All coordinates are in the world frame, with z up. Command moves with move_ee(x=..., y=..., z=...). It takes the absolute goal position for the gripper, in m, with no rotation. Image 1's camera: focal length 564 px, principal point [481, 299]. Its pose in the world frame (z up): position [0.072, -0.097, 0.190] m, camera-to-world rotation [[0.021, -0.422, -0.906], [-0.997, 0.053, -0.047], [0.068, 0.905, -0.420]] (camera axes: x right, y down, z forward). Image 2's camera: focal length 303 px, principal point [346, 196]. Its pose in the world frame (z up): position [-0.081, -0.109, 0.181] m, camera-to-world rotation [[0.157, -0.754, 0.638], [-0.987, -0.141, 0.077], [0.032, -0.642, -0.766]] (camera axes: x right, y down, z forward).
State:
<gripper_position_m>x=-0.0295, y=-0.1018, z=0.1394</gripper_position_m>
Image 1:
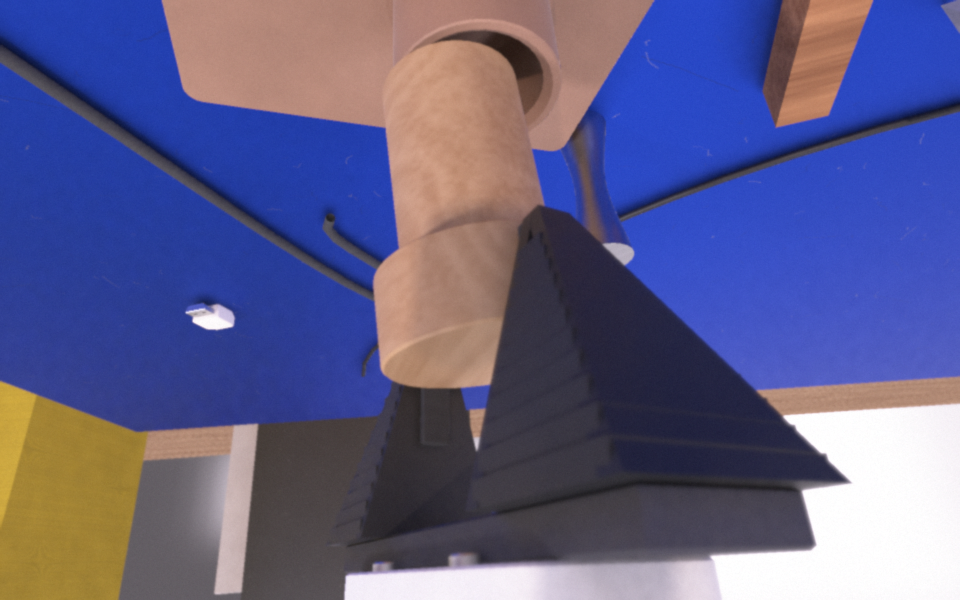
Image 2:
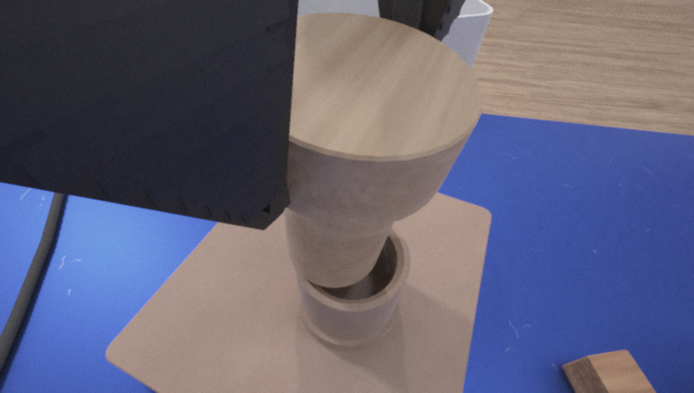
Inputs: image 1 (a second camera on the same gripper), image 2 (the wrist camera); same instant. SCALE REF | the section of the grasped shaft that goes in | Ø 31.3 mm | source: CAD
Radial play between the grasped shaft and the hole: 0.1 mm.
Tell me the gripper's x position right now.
-0.0295 m
